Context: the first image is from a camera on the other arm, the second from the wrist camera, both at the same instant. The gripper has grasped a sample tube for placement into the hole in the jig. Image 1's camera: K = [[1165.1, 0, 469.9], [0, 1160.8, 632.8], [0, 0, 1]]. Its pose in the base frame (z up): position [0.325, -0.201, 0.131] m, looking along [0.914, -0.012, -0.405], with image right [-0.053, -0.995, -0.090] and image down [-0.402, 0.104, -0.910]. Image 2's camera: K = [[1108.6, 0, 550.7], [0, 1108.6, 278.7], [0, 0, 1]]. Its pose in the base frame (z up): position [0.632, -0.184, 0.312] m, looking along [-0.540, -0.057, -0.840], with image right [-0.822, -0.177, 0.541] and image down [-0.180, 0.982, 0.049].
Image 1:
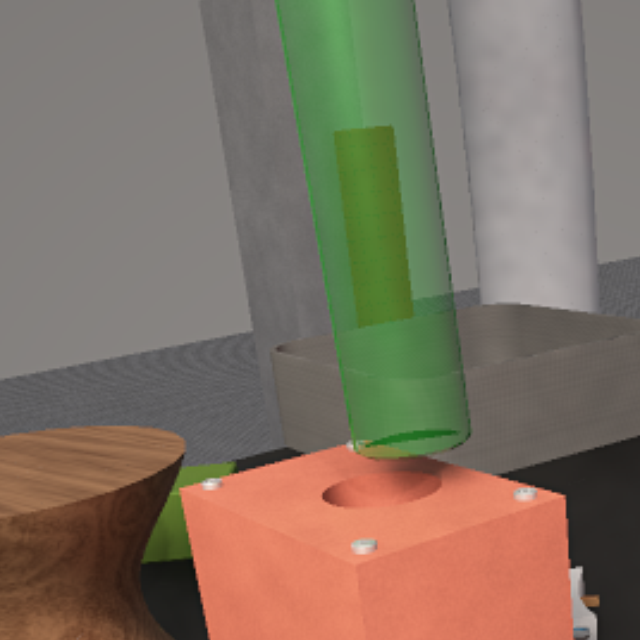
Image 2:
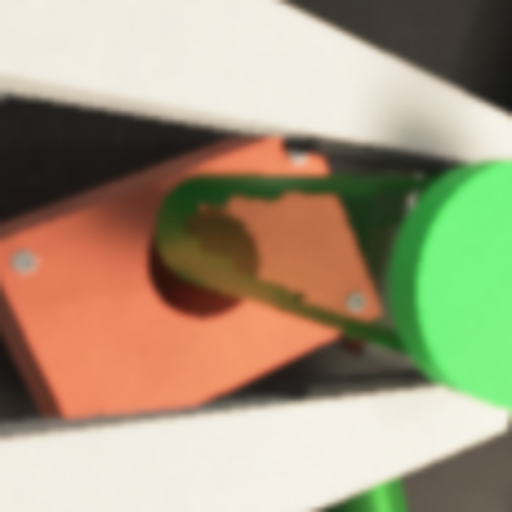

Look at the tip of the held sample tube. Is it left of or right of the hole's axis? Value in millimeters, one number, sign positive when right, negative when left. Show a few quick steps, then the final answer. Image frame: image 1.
Leading end at (413, 444), hole at (381, 489)
Gap along the axis ≈ 8.3 mm
Pushed straight in, it lands at (417, 482)
Its miss has a component of 36.3 px right
Scale that way ≈ 4.74 px/mm
Offset = 36.3 / 4.74 = 7.7 mm
=> 7.7
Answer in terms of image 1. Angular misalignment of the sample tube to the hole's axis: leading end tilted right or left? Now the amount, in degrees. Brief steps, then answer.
Leading end at (413, 444)
50 mm back along its center line: (374, 192)
If it were straight, that would be at (384, 190)
The difference has a component of 10.3 px left
At about 5.23 px/mm, that's 10.3 / 5.23 = 2.0 mm
Its back end leans asin(2.0 / 50) = 2° that way, so its leading end points right
=> Right, 2°
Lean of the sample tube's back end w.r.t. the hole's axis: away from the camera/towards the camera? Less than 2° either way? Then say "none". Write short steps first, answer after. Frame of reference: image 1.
If it were straight, the sample tube would be seen about 76° from end-on
It's seen about 75° from end-on
Its back end leans 76 - 75 = 1° towards the camera, so its leading end points away from the camera
=> none
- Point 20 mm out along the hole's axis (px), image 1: (370, 394)
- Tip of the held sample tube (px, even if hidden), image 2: (213, 228)
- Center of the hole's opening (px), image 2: (204, 263)
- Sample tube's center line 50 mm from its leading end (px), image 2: (291, 242)
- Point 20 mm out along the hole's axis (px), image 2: (231, 266)
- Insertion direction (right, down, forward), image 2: [-0.54, -0.05, 0.84]
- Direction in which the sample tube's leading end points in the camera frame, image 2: [-0.54, -0.09, 0.84]
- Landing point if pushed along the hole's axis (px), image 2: (202, 228)
